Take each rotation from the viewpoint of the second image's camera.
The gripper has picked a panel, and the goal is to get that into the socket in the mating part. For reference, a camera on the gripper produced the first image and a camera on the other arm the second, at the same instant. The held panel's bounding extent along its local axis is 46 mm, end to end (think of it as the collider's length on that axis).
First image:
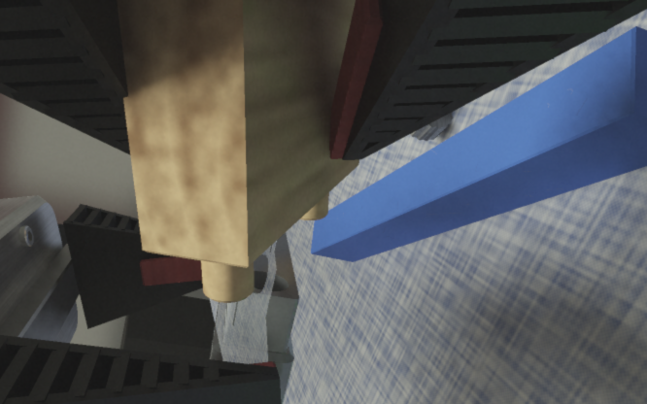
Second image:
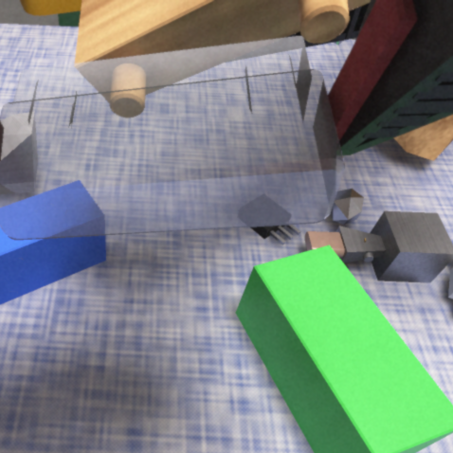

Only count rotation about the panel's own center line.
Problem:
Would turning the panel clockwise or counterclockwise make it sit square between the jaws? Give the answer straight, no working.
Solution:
Clockwise
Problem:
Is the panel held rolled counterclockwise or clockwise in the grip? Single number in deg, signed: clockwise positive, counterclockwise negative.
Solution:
-23.4
